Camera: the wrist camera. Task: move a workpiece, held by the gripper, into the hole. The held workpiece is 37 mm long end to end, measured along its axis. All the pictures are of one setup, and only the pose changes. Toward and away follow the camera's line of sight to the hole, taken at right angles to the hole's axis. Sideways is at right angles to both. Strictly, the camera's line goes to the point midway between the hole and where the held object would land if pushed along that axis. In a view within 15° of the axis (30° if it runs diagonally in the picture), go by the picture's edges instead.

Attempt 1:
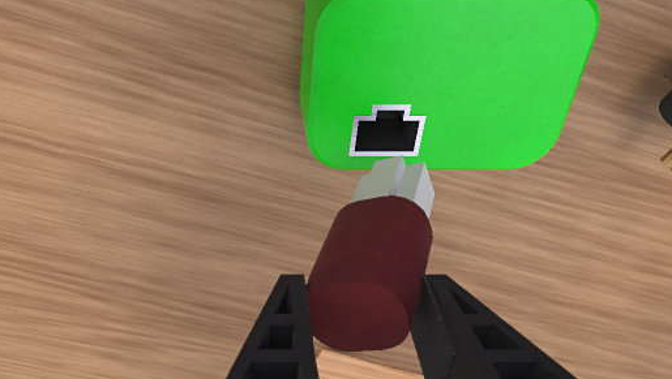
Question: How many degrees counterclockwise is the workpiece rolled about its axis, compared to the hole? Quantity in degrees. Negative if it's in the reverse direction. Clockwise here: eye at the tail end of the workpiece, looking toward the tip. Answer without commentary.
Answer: 26
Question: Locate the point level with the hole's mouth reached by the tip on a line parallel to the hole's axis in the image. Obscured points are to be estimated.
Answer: [382, 145]

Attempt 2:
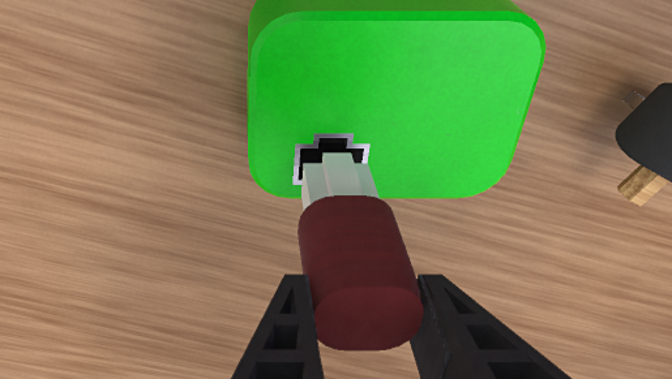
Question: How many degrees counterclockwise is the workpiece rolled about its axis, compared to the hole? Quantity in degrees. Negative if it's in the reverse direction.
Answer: 0
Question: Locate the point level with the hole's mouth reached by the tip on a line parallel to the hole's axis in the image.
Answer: [330, 164]

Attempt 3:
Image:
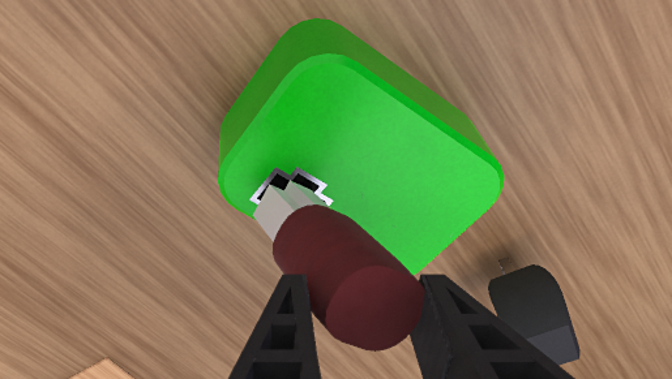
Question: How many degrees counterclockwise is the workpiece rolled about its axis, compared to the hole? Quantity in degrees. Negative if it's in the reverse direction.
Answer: 3
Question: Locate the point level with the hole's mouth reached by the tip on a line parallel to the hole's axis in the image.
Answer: [284, 196]

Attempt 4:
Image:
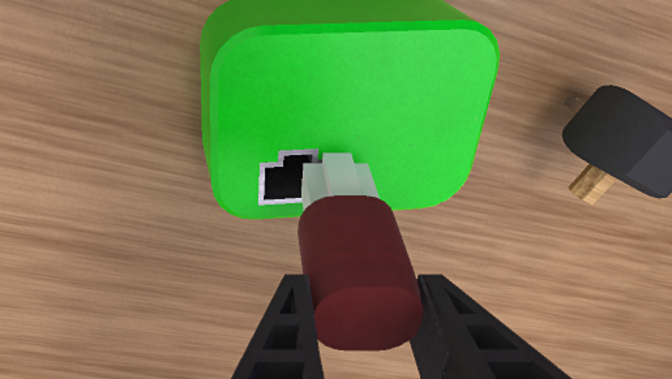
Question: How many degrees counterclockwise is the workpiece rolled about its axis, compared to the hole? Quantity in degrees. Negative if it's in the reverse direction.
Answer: 1
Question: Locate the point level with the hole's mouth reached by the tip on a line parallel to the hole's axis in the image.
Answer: [332, 175]
